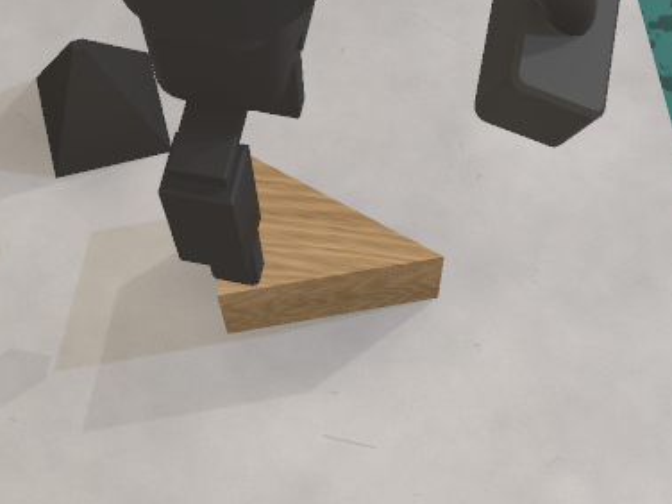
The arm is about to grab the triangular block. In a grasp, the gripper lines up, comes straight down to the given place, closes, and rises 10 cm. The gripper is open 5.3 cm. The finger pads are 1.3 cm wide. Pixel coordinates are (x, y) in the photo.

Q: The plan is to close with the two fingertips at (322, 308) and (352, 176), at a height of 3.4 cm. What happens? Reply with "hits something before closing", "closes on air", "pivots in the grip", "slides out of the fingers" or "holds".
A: holds
